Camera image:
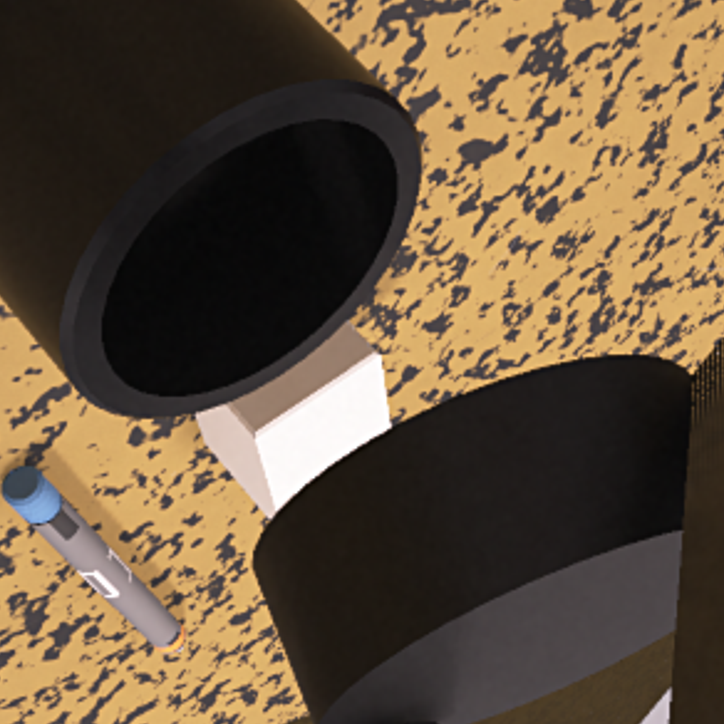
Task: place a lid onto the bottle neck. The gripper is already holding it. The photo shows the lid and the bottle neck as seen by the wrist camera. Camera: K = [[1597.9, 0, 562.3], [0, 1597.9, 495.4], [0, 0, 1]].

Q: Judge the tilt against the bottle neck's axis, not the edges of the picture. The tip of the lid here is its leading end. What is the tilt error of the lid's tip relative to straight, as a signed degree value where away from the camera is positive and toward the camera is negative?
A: -2.2°

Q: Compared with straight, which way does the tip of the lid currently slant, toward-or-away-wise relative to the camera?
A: Toward the camera

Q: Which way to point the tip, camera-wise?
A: Away from the camera.

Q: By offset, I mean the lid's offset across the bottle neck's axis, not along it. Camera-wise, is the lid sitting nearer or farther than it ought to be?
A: farther

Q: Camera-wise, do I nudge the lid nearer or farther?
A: nearer

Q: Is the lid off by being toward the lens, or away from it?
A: Away from the lens, 6.9 mm.

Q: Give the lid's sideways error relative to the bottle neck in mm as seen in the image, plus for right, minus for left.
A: +1.7 mm

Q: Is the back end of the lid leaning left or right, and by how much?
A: Left, 17.5°

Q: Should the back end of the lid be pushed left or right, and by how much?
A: Right, 17.5°

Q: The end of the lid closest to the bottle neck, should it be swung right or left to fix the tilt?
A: It should be swung left.
